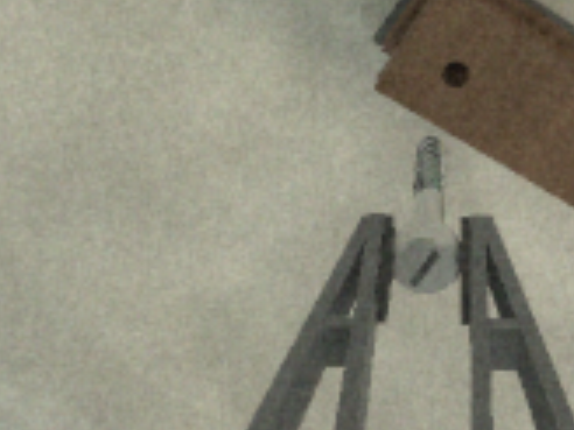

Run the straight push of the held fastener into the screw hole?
Not yet. Shift the held fastener 4 mm right and 1 mm away from the camera. Then push it straight in.
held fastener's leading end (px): (431, 148)
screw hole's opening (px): (456, 74)
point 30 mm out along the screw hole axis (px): (455, 147)
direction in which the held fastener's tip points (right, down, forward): [0.06, -0.49, 0.87]
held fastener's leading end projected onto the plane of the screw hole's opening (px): (436, 68)
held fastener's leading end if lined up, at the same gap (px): (455, 155)
